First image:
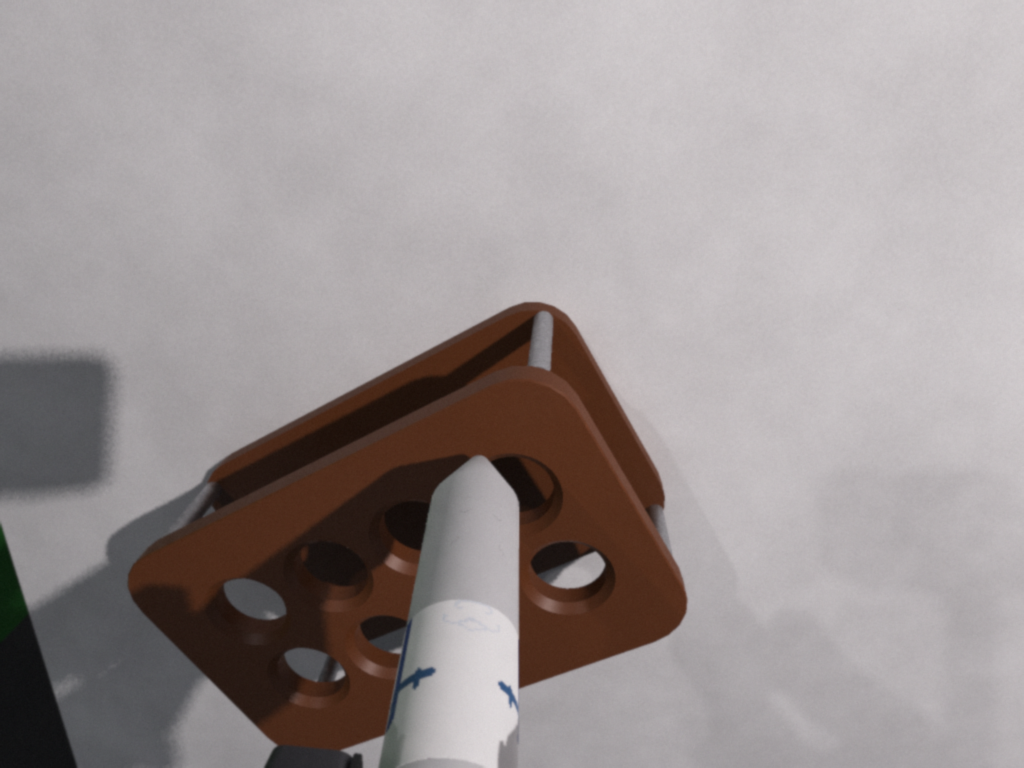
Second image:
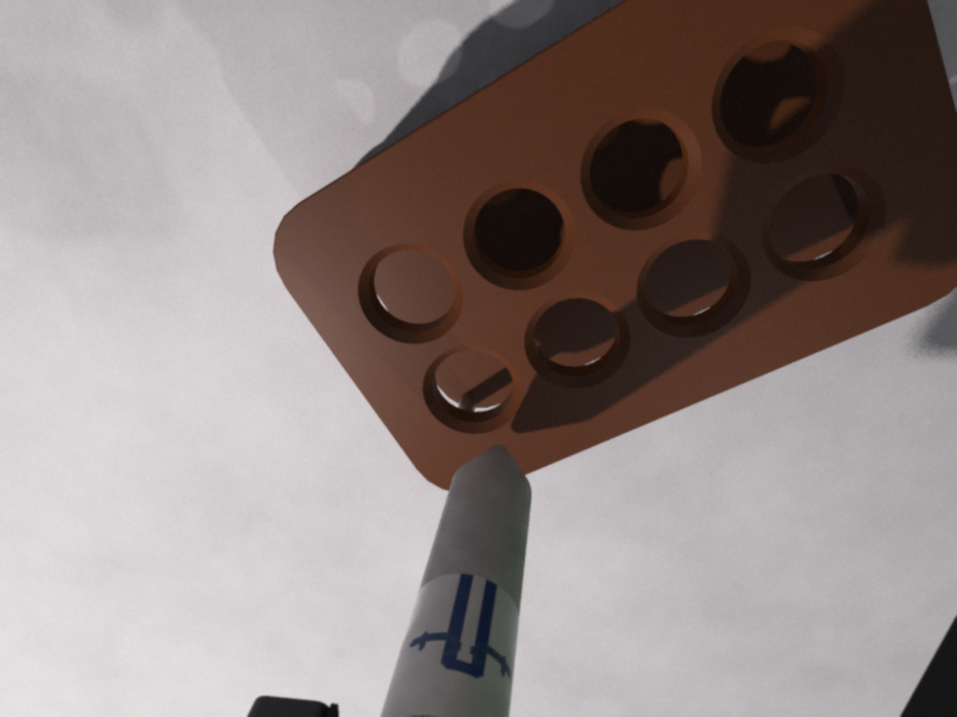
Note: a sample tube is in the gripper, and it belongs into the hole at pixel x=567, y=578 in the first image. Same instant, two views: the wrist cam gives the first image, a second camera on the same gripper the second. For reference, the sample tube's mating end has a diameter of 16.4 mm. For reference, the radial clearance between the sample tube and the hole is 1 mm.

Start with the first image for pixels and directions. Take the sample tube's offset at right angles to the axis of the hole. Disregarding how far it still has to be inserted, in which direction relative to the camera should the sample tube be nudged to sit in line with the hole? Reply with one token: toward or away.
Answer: away

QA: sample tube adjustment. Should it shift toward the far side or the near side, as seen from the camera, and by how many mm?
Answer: Far side, 33 mm

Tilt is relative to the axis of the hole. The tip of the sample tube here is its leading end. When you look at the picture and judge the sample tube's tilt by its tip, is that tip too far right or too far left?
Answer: The tip is too far left.

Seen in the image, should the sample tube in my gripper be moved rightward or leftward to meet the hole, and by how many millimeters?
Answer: Rightward, 21 mm
